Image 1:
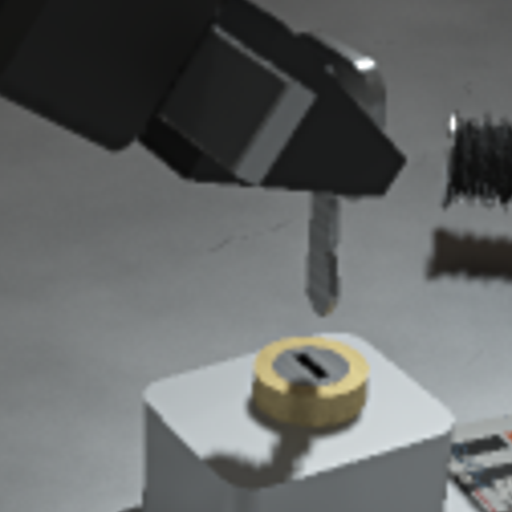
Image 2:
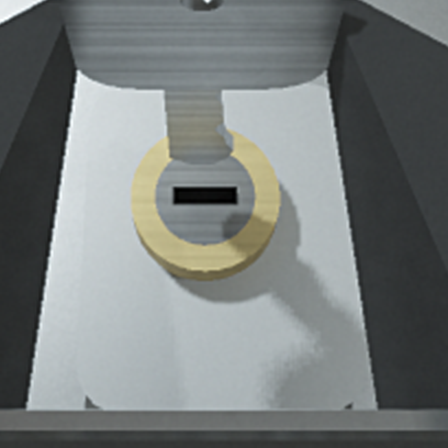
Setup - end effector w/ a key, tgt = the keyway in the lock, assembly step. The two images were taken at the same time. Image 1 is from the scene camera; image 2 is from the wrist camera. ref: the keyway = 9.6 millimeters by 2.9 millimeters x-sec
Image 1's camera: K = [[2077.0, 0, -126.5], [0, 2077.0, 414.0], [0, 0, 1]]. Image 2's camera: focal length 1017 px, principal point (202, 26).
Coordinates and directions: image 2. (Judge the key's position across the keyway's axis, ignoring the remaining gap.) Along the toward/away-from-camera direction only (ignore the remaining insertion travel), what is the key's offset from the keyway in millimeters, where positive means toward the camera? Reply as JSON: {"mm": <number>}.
{"mm": -2.0}

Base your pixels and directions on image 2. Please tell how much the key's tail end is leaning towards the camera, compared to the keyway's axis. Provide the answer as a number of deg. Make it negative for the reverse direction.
0

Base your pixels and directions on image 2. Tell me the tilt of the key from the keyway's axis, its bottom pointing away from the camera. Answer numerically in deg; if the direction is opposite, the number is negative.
0
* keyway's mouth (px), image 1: (311, 366)
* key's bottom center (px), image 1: (321, 312)
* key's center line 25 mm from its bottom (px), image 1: (329, 196)
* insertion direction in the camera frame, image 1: [0.06, 0.83, 0.55]
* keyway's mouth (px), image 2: (205, 195)
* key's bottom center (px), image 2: (202, 157)
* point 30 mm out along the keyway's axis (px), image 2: (205, 123)
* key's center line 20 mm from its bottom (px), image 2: (202, 104)
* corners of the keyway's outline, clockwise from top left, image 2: (172, 186), (237, 186), (237, 205), (172, 205)
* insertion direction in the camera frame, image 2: [0.00, 0.44, 0.90]
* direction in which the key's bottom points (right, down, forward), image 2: [0.00, 0.44, 0.90]
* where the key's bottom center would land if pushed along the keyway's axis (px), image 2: (202, 182)
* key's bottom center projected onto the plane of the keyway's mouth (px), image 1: (318, 362)
